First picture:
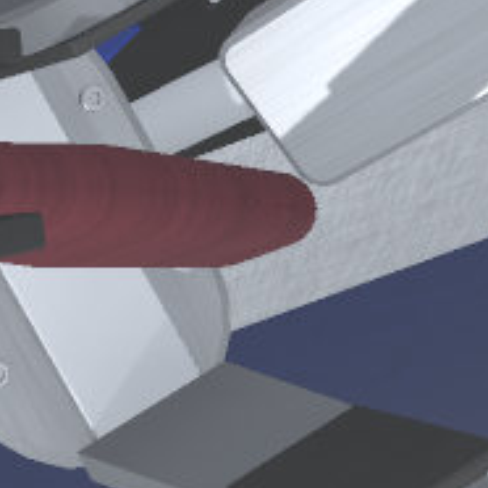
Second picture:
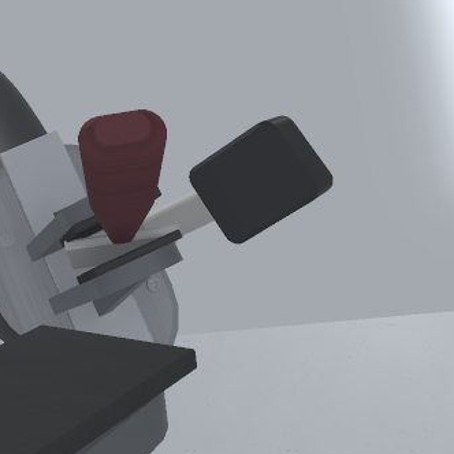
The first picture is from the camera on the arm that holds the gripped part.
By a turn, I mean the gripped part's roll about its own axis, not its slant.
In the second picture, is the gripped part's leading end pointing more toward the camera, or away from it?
Toward
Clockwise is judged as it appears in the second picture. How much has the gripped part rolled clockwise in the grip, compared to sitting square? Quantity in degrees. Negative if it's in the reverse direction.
16
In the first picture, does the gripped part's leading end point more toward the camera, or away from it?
Away
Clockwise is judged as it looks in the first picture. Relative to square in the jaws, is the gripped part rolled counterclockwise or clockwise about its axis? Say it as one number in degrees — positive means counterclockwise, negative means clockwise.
16
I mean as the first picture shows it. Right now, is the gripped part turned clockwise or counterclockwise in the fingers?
Counterclockwise
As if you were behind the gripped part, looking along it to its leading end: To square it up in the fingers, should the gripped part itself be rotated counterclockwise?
No
